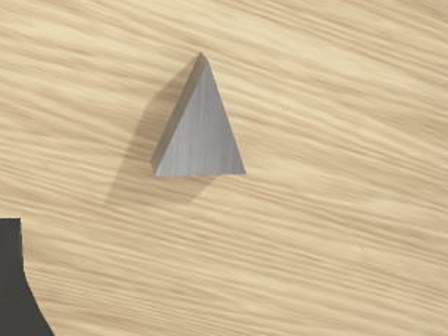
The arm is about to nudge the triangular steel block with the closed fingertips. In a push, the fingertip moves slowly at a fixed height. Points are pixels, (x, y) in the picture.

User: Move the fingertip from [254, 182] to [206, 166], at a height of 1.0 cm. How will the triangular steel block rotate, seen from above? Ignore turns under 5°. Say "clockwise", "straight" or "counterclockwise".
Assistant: straight
